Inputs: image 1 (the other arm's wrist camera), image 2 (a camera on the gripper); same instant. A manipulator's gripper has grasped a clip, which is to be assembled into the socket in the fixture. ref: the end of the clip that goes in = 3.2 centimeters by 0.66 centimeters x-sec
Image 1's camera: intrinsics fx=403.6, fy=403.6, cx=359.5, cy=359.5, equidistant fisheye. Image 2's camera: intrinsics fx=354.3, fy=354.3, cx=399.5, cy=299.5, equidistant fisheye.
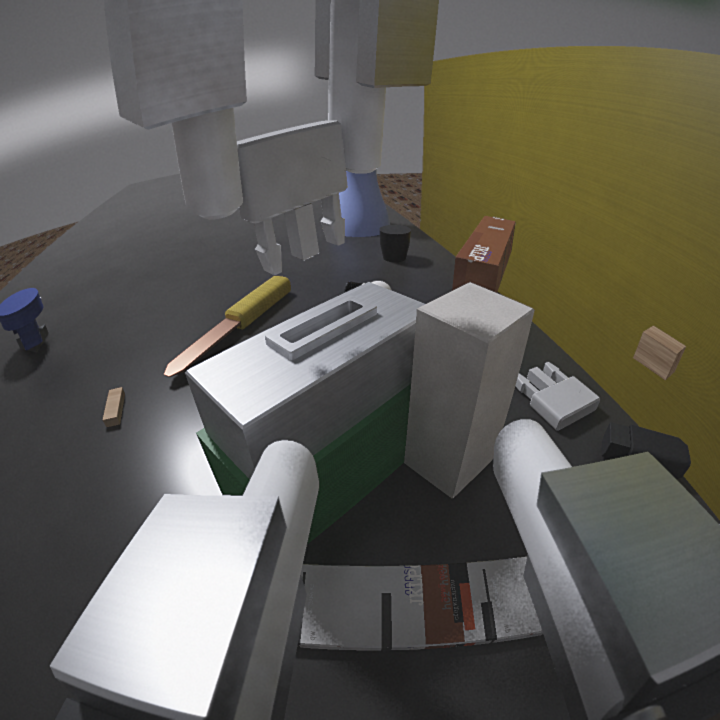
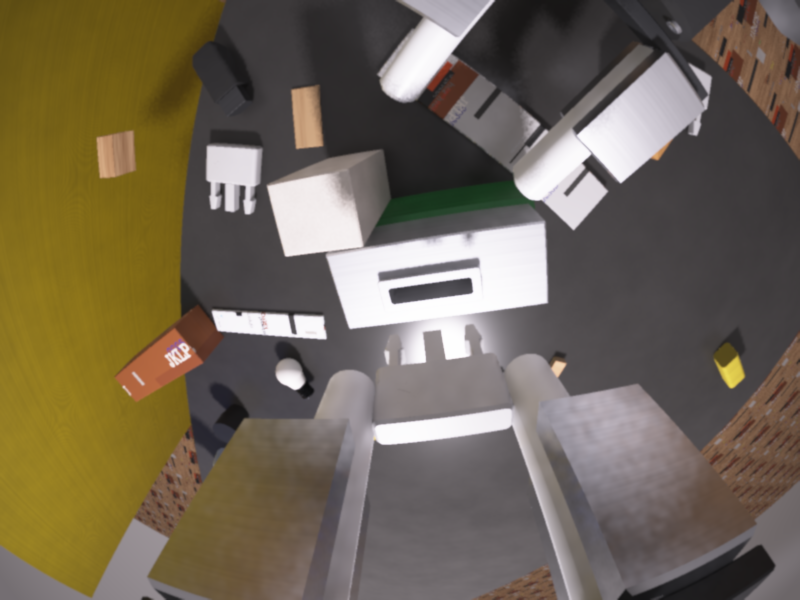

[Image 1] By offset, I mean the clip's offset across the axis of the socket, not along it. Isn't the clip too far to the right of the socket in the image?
No

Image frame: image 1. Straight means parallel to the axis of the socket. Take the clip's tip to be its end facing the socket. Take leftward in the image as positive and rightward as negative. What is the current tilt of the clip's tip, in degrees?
-5°

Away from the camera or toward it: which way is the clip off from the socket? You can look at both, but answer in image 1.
away

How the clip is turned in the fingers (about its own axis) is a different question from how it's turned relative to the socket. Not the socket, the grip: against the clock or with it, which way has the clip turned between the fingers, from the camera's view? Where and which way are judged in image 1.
against

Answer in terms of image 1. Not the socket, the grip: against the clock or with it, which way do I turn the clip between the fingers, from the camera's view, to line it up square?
with

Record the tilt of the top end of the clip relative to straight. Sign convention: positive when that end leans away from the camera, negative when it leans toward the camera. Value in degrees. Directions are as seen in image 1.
-4°

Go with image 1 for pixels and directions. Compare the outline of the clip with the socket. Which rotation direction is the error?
Clockwise

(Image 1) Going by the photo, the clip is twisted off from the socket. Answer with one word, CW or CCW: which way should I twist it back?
CCW

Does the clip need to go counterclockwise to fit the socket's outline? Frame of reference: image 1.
Yes
